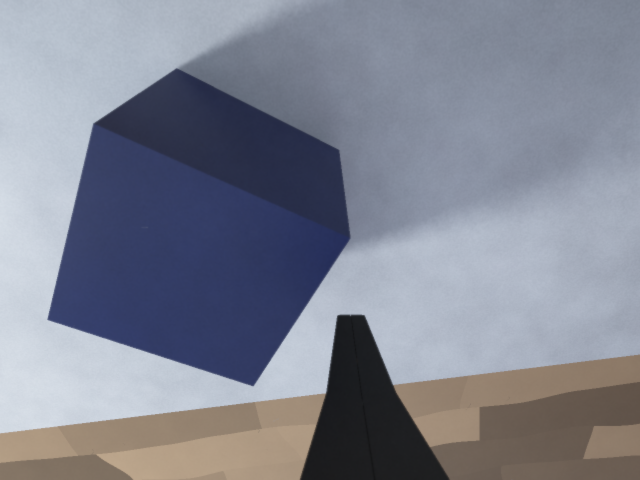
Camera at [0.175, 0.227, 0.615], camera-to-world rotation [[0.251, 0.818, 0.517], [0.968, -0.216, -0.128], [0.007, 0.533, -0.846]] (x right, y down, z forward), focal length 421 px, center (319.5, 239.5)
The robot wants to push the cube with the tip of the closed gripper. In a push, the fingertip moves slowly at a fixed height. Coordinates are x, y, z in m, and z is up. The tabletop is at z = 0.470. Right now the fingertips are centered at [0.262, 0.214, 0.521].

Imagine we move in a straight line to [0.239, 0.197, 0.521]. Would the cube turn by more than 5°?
Yes

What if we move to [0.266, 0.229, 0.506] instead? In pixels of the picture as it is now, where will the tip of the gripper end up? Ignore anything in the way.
[391, 288]

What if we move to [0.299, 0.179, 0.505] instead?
[279, 377]
